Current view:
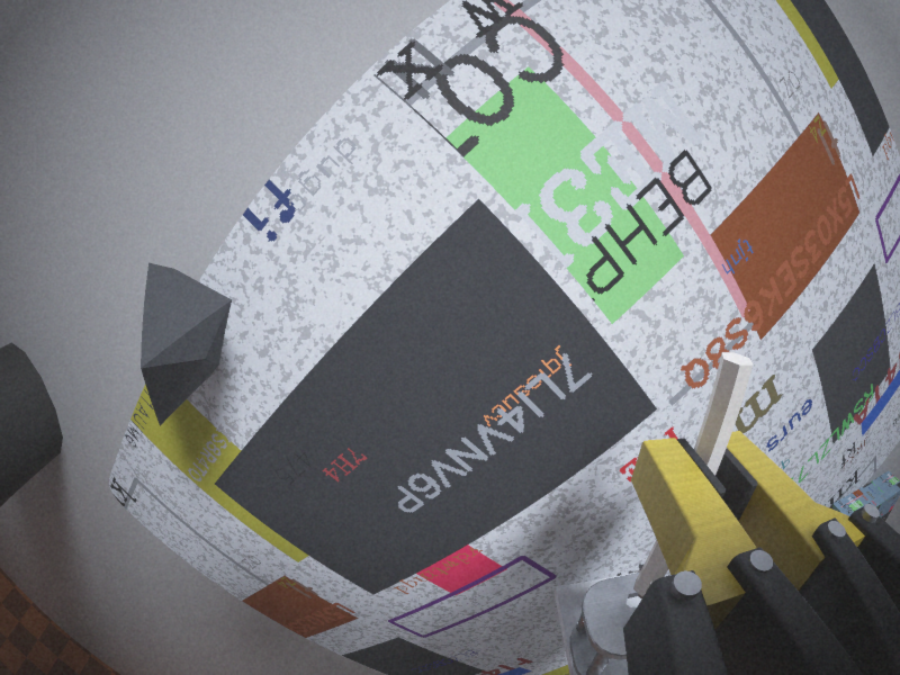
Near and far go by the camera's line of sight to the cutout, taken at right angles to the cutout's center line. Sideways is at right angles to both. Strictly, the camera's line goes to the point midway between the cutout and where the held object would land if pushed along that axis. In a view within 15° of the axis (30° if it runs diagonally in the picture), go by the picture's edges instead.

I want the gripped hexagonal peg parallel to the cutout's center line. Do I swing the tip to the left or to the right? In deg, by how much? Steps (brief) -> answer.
Tip at (644, 587)
50 mm back along its center line: (704, 461)
If it were straight, that would be at (692, 463)
The difference has a component of 11.0 px to the right
At about 3.93 px/mm, that's 11.0 / 3.93 = 2.8 mm
Its tail end leans asin(2.8 / 50) = 3° that way, so its tip points to the left
=> Right, 3 deg
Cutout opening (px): (637, 601)
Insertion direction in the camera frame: [0.06, 0.94, 0.33]
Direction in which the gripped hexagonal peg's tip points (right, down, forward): [-0.01, 0.94, 0.33]
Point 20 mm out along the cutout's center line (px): (654, 565)
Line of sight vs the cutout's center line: 35 deg
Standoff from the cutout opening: 8.4 mm
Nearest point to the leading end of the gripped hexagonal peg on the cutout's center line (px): (644, 587)
